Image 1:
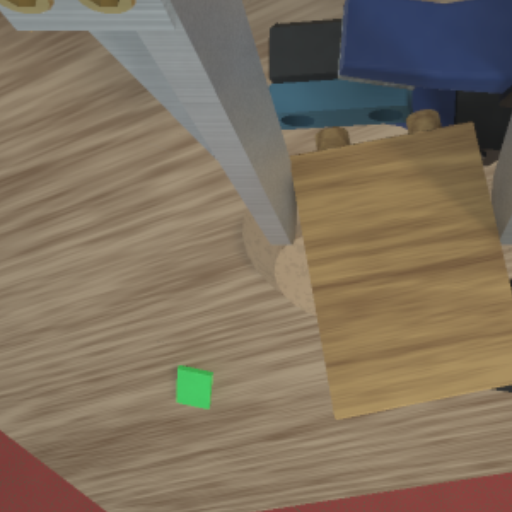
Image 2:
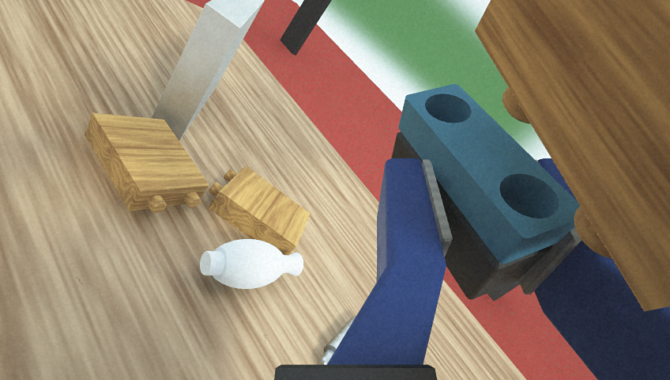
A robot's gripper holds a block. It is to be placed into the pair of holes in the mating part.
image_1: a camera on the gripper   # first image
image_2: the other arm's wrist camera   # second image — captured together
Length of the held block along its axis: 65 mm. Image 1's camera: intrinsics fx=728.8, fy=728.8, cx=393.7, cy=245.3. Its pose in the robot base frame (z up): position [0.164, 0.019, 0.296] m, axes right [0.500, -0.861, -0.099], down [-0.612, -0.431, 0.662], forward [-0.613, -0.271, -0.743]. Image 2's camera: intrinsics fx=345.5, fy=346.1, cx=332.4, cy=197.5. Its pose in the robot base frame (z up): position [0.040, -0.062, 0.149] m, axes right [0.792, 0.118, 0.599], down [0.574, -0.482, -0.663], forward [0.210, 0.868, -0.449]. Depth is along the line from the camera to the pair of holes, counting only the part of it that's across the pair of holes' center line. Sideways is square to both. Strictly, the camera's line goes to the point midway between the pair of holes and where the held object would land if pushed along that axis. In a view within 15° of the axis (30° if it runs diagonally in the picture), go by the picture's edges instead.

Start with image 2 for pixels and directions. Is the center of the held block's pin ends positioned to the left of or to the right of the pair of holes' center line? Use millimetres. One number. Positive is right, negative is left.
11

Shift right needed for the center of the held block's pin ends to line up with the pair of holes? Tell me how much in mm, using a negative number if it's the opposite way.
-11
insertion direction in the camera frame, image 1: [-0.01, -0.99, 0.17]

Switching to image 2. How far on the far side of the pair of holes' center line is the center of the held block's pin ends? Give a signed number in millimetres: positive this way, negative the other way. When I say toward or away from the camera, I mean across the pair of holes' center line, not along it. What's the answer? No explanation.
-1

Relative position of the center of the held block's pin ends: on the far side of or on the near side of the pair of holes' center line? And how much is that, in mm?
1 mm to the near side
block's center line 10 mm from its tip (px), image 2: (613, 118)
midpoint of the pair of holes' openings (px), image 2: (484, 146)

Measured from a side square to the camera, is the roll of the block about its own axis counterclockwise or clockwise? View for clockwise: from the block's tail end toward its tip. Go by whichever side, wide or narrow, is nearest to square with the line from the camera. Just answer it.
clockwise
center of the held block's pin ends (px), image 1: (376, 123)
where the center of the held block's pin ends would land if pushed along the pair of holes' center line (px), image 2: (546, 179)
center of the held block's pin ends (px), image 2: (558, 163)
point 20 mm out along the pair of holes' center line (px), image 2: (545, 27)
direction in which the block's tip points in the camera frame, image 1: [-0.19, -0.96, 0.19]

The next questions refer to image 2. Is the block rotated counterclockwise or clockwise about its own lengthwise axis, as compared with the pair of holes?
clockwise
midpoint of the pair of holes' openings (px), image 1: (341, 118)

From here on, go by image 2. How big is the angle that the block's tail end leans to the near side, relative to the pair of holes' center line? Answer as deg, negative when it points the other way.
5.2

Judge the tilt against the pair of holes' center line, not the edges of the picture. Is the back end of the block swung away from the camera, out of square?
No

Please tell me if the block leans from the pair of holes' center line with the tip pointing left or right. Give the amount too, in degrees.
9.1° left

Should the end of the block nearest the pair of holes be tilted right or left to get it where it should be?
right
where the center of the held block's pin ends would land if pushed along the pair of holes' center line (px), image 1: (376, 109)
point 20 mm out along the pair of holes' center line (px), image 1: (341, 197)
